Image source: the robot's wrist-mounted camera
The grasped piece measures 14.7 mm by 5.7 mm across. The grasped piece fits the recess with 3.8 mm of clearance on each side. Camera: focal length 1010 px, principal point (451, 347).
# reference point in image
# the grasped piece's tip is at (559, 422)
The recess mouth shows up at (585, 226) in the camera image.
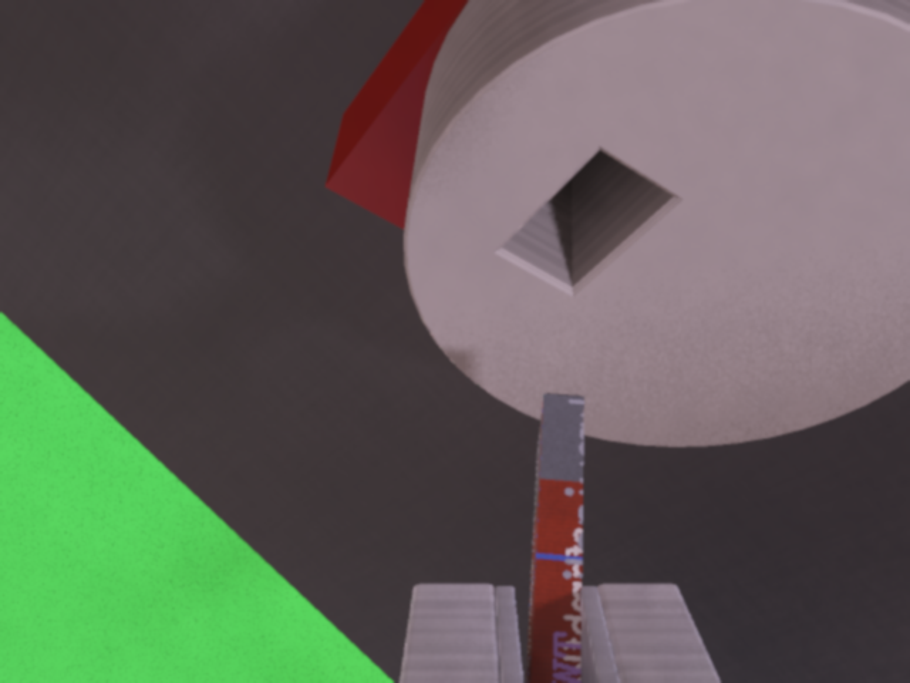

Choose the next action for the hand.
Twist the grasped piece 34° clockwise, as seen from its rear end. Move the grasped piece 3.8 mm right and 20.9 mm closer to the camera. Then push it straight in.
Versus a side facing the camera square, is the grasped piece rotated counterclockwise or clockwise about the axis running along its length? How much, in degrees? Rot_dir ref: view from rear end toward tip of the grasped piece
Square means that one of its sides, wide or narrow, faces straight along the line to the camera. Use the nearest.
clockwise, 4°
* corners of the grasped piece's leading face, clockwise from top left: (548, 393), (578, 395), (570, 449), (542, 446)
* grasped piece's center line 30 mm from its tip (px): (553, 613)
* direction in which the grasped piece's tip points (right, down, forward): [0.09, -0.76, 0.64]
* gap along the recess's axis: 18.9 mm
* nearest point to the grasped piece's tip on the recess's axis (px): (587, 323)
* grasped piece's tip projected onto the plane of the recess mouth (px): (560, 327)
